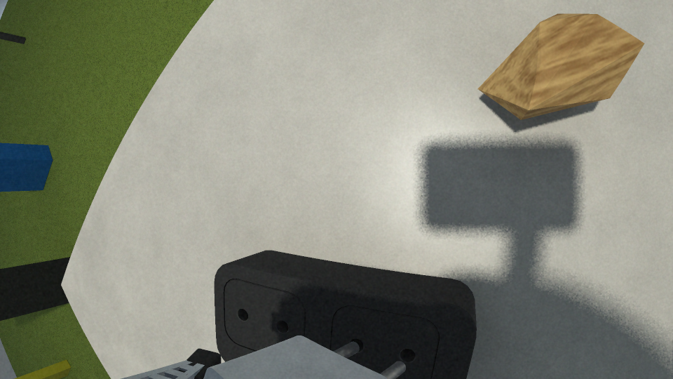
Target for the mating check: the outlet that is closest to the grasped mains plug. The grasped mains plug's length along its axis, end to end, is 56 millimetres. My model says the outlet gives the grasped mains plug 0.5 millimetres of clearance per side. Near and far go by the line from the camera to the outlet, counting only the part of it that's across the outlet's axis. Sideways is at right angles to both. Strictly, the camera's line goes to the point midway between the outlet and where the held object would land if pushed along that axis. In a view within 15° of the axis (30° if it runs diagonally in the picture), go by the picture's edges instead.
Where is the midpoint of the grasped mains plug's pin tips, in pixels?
(377, 356)

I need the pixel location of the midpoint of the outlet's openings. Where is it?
(381, 350)

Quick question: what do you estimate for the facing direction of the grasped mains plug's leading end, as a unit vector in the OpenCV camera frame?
[0.65, -0.01, 0.76]

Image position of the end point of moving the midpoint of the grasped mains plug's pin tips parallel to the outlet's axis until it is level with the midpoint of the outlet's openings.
(381, 348)

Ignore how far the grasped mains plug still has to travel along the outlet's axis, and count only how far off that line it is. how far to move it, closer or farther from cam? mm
farther, 1 mm

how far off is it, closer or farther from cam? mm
closer, 1 mm

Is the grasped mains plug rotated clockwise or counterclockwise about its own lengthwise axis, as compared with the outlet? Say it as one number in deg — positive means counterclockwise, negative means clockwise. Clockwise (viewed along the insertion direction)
-1

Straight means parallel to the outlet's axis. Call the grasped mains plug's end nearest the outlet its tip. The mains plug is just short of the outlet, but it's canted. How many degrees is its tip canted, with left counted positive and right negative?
-19°

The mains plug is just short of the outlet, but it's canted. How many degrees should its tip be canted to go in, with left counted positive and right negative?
+19°
